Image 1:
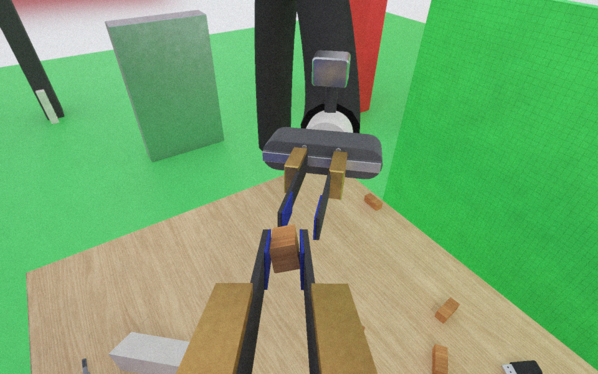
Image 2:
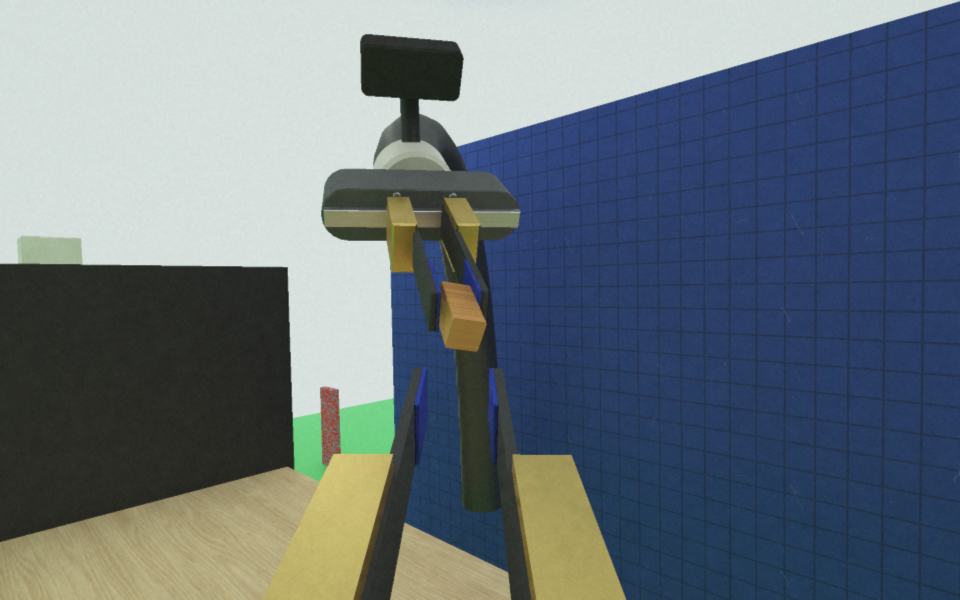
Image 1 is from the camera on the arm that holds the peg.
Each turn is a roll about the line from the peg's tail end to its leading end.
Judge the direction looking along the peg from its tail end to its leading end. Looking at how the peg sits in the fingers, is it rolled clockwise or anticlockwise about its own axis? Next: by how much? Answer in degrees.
Anticlockwise, 11.4°
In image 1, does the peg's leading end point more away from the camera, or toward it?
Away
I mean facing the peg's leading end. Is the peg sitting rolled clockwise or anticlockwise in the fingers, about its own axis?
Clockwise
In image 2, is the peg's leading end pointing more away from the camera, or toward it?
Toward
